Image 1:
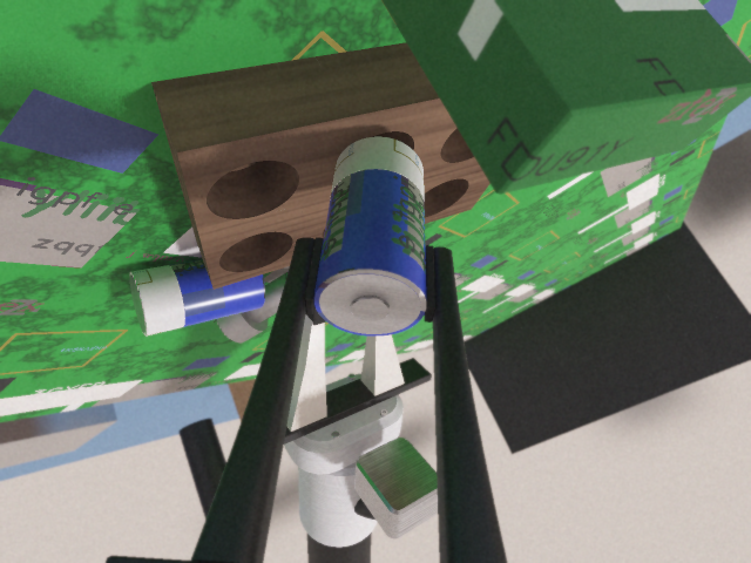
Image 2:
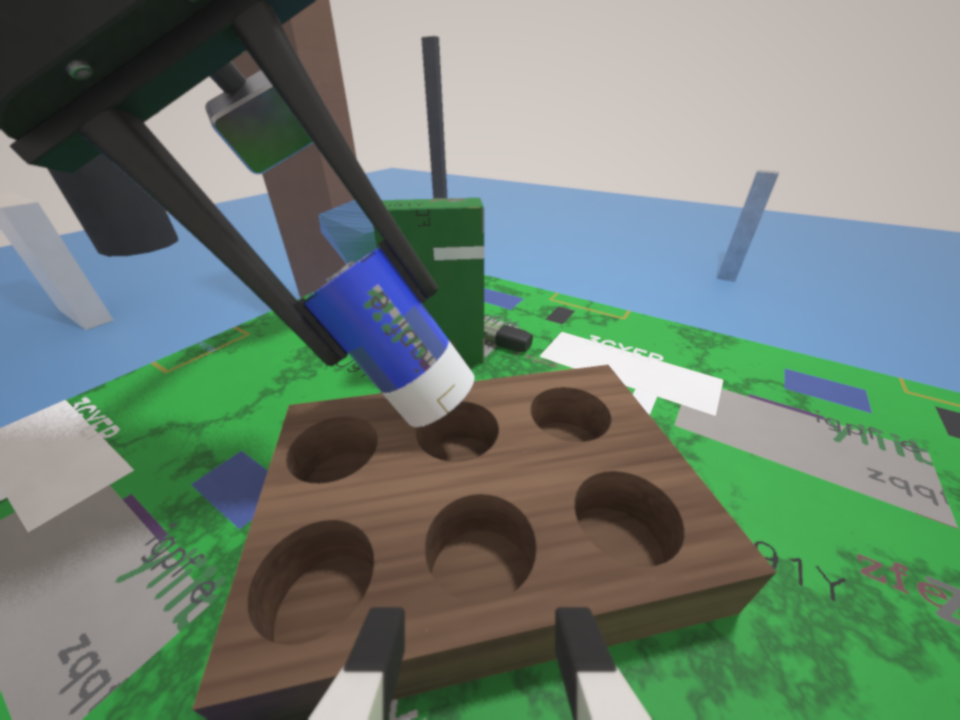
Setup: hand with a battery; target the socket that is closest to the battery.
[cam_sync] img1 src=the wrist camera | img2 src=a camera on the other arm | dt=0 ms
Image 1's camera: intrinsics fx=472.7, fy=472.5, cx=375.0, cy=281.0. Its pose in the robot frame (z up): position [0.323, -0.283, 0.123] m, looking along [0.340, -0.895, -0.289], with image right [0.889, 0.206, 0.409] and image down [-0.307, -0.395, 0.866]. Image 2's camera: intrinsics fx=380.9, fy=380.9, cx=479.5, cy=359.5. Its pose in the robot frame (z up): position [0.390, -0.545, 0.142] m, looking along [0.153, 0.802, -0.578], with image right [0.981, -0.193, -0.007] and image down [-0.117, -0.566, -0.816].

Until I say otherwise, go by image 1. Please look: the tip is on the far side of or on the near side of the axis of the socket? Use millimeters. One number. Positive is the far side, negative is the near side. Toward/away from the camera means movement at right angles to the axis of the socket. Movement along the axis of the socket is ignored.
-9.6

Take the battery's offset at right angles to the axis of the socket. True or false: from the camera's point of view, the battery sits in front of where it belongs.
True

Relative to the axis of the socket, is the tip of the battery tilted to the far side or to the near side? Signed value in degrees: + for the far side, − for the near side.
28
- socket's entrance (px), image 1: (375,161)
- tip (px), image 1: (379,174)
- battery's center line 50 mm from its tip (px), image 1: (372,277)
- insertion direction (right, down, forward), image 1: [-0.41, -0.87, 0.29]
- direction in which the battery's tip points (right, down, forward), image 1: [0.05, -0.78, 0.63]
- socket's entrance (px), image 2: (457,428)
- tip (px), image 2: (441,398)
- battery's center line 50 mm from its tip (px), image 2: (362,298)
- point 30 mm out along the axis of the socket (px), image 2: (454,370)
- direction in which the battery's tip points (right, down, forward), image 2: [0.54, 0.76, 0.36]
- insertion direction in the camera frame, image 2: [0.01, 0.82, 0.58]
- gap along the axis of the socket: 10.8 mm
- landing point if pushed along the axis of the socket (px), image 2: (442,417)
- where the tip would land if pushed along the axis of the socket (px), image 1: (367,151)
